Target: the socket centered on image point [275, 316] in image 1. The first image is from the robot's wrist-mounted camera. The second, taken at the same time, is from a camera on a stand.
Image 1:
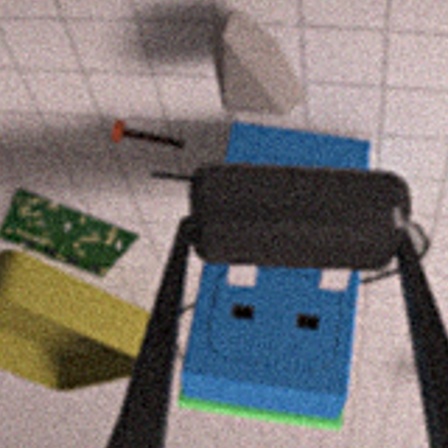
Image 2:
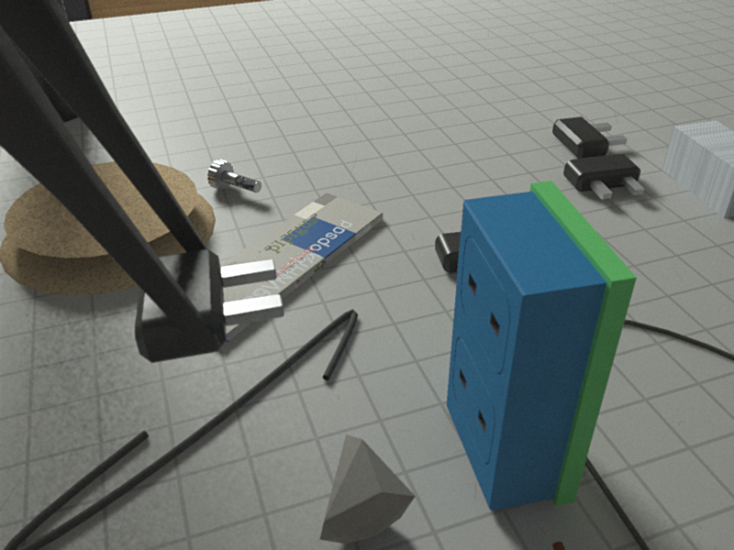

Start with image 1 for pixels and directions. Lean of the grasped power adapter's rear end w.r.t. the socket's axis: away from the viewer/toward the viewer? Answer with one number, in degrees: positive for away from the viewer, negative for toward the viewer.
+1
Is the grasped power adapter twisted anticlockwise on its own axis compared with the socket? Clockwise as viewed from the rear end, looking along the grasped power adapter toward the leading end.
yes
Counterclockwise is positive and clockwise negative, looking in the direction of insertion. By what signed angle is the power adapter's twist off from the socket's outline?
+6°
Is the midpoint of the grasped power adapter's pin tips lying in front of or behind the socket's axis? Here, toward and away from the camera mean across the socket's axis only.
in front
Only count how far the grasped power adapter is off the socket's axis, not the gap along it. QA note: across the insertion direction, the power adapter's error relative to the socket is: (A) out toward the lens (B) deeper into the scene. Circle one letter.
A
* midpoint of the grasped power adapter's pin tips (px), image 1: x=287, y=280
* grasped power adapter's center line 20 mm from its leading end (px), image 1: x=293, y=240
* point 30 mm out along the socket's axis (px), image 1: x=280, y=278
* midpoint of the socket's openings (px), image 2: x=483, y=303
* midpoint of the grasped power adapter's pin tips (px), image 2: x=279, y=286
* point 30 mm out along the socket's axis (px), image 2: x=397, y=316
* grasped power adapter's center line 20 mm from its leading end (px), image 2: x=213, y=296
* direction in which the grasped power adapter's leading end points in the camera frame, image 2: [0.98, -0.16, 0.15]
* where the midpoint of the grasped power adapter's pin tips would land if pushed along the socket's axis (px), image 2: x=486, y=257
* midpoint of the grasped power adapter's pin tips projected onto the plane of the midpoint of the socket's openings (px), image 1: x=272, y=368
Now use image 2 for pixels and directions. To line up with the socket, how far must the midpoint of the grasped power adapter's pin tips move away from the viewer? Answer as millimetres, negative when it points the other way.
+10.4
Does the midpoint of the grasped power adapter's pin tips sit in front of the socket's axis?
yes
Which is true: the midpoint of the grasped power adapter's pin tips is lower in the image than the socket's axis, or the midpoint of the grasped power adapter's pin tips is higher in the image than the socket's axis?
higher
